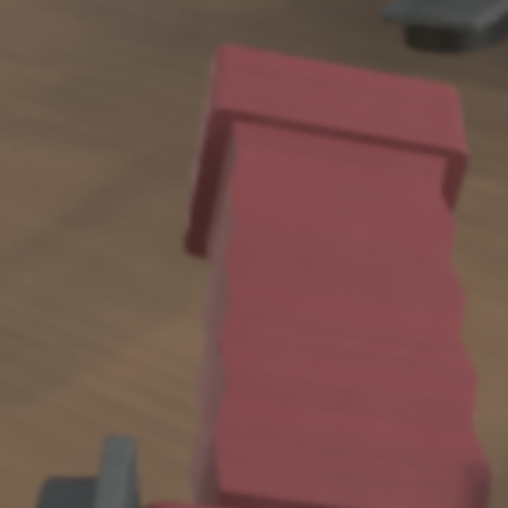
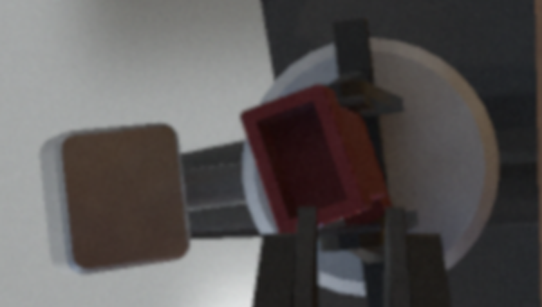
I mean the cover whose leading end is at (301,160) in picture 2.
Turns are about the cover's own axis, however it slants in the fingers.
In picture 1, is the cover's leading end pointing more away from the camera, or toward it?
away
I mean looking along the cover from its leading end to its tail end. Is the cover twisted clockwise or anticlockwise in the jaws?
anticlockwise
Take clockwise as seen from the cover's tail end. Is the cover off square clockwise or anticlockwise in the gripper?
clockwise
